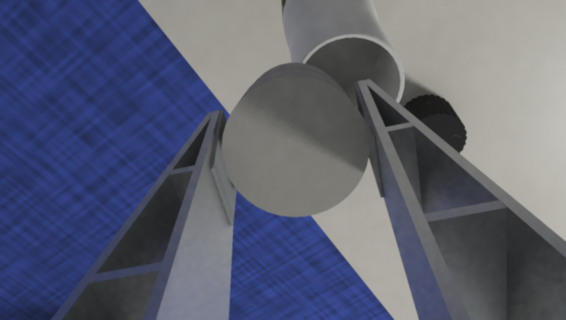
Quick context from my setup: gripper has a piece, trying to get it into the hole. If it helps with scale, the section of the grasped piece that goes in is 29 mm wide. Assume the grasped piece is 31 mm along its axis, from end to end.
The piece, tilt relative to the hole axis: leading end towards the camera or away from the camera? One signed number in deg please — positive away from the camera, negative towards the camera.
12
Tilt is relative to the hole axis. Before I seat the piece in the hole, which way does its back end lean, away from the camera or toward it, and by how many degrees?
Toward the camera, by 12 degrees.
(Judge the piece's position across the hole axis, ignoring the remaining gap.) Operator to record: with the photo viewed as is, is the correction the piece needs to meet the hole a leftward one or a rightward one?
Rightward
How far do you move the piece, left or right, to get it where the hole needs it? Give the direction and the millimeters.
15.9 mm right
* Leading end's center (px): x=294, y=112
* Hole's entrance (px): x=349, y=87
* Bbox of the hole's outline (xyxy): [298, 37, 400, 131]
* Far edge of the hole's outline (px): x=356, y=130
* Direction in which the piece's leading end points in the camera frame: [0.02, -0.34, 0.94]
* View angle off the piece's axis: 14°
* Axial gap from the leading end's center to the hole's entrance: 14.3 mm
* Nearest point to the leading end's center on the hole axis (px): x=355, y=109
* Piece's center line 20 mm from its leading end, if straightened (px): x=298, y=151
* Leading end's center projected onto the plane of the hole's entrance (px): x=293, y=90
